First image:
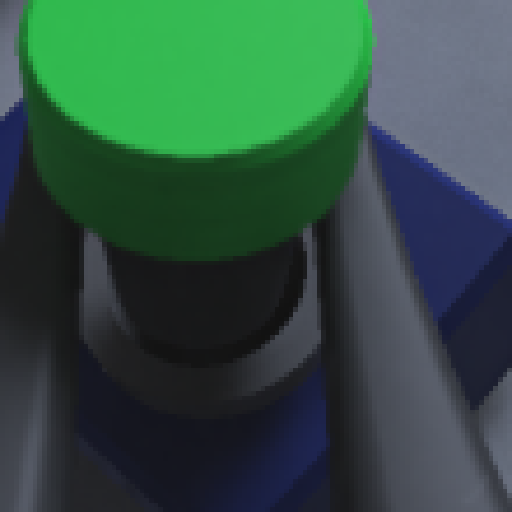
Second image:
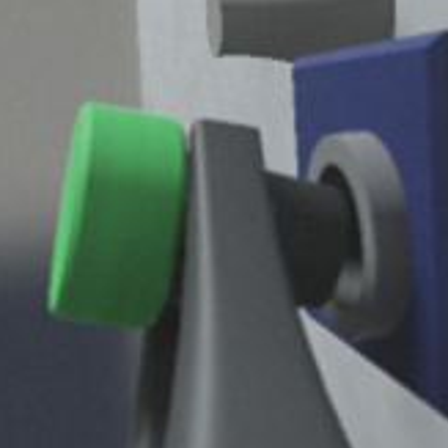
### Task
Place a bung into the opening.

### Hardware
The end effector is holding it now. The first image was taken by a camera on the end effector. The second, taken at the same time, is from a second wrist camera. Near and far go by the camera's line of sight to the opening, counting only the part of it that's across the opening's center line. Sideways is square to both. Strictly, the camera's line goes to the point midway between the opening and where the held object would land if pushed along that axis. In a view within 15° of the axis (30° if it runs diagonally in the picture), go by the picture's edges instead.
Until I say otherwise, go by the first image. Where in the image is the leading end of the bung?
(199, 275)

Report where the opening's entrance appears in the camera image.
(205, 271)

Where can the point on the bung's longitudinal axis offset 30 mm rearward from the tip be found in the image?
(196, 90)

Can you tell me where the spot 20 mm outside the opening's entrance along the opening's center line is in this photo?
(169, 188)

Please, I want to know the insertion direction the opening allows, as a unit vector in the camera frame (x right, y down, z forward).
[0.22, 0.49, 0.85]

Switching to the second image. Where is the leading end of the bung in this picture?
(323, 248)

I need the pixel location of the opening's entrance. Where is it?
(336, 237)

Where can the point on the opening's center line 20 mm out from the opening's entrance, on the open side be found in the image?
(205, 249)

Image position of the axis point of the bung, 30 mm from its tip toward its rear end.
(125, 218)

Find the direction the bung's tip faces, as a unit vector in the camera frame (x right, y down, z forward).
[0.98, 0.15, 0.16]

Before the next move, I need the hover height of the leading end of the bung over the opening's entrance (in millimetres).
2.3 mm

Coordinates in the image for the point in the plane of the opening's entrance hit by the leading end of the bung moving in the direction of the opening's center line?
(338, 246)

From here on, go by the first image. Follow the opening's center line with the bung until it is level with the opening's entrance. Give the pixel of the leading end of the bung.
(203, 284)

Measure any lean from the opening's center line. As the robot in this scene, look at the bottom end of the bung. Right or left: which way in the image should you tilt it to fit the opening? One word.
right

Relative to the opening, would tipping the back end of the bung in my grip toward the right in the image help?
No

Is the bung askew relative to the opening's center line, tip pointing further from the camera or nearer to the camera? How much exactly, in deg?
Nearer, 6°

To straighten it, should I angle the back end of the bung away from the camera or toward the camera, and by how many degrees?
Toward the camera, 6 degrees

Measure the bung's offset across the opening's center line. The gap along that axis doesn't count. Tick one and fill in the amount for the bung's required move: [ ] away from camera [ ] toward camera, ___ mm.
Away from camera, 1.3 mm

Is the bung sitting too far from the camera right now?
No
